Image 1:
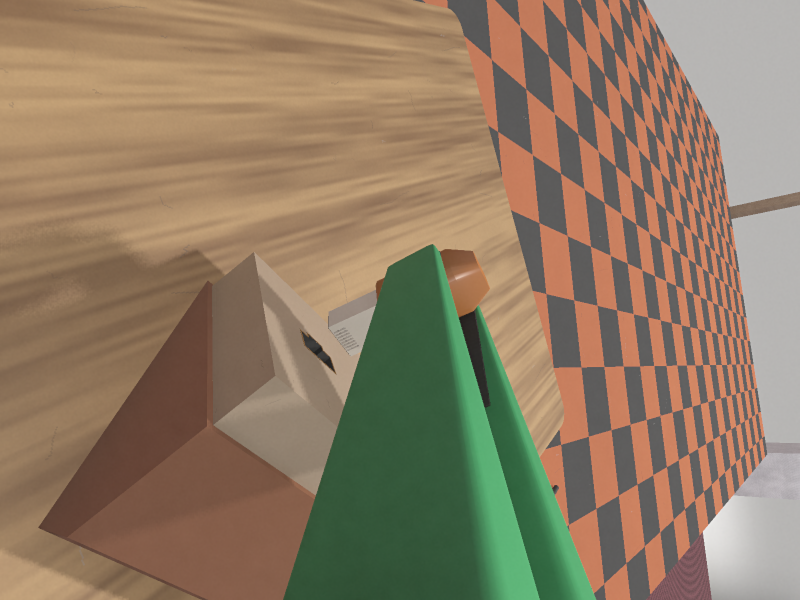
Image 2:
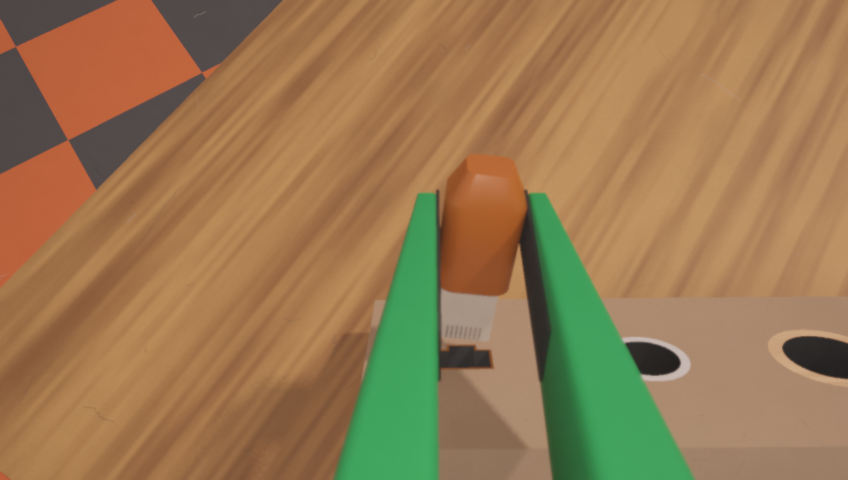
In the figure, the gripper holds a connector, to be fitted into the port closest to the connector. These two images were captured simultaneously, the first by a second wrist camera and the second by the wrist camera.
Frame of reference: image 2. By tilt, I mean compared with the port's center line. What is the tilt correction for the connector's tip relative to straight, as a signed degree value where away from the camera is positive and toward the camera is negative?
-14°

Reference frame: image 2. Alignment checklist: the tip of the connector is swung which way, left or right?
left

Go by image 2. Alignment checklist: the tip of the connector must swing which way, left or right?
right
